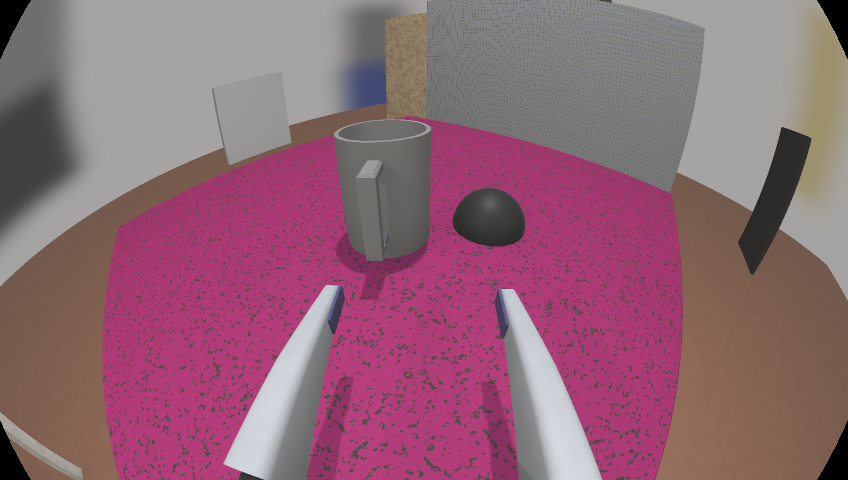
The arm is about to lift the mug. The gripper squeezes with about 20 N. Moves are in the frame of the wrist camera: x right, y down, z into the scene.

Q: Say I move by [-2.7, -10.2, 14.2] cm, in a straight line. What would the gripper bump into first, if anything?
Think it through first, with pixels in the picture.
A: Path of the gripper's tip: [419, 294] to [393, 158]
Height above the table: 5.7 cm to 5.7 cm
After 10.1 cm, a finger hits the mug at [354, 198].
Answer: The mug
